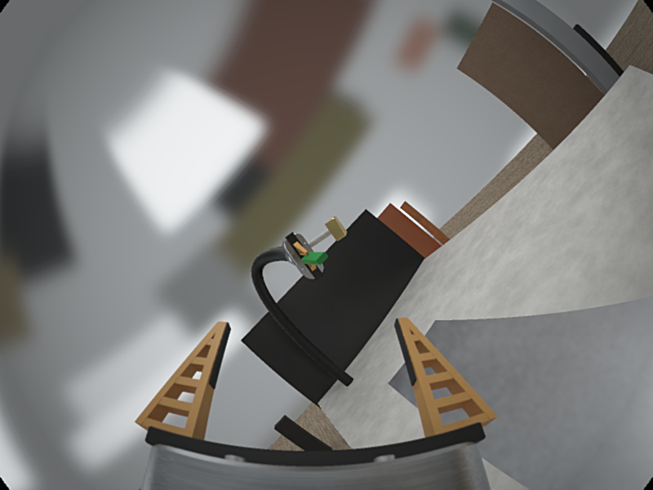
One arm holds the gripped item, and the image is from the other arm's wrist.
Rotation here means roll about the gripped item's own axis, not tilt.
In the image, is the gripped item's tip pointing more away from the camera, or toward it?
toward
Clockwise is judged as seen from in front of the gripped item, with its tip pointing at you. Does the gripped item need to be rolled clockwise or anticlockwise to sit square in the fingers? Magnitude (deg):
clockwise, 8 degrees
